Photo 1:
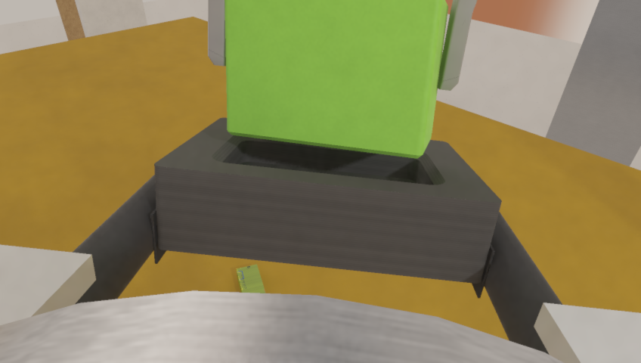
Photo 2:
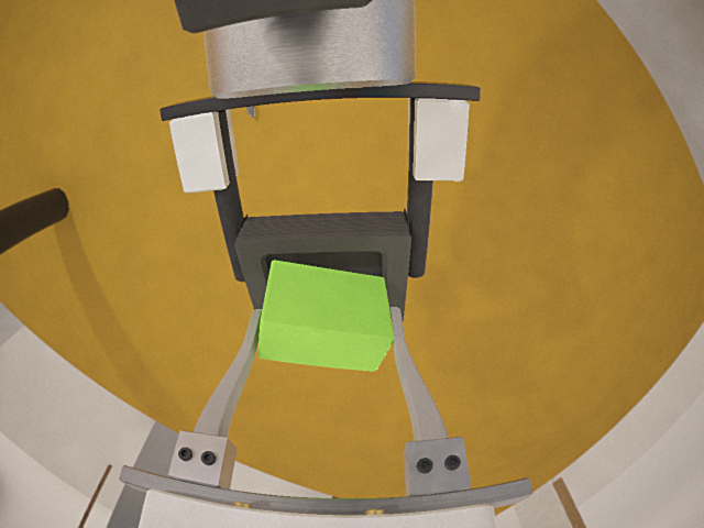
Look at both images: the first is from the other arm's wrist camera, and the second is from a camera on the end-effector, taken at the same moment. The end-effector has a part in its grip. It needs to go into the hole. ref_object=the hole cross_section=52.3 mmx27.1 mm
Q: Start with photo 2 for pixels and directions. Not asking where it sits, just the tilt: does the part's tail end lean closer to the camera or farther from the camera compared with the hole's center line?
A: Farther
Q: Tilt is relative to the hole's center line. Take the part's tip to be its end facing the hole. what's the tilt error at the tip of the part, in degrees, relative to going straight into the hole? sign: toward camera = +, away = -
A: +2°
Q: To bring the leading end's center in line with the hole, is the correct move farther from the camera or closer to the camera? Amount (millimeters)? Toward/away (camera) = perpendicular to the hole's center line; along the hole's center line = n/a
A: Closer, 0.6 mm
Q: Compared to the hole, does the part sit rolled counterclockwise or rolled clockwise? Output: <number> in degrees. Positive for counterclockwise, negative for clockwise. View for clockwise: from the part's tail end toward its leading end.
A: -16
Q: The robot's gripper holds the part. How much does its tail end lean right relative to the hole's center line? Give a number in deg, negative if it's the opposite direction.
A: 3
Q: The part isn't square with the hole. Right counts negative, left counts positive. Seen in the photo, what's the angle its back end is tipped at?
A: -3°
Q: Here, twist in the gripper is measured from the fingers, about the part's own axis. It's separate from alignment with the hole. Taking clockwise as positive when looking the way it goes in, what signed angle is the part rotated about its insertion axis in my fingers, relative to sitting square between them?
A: 16°
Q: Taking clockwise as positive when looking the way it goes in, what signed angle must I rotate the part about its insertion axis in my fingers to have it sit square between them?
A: -16°
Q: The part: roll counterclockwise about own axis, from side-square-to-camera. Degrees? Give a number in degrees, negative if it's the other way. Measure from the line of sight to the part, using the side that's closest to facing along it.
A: -10
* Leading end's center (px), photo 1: (331, 137)
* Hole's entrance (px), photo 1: (330, 155)
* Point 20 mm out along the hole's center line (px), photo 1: (338, 78)
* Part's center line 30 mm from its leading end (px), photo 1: (339, 14)
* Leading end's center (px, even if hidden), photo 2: (324, 287)
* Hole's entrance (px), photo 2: (324, 279)
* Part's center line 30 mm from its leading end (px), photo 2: (323, 341)
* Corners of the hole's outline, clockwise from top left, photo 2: (263, 257), (383, 254), (381, 299), (274, 301)
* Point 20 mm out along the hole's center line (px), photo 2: (322, 311)
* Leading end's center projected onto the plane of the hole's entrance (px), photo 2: (325, 280)
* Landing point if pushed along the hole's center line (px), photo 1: (330, 154)
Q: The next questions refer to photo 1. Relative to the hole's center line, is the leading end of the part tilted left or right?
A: Right
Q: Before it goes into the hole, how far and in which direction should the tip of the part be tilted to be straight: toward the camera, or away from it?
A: 2° away from the camera
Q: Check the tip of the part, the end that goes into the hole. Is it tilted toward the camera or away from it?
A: Toward the camera
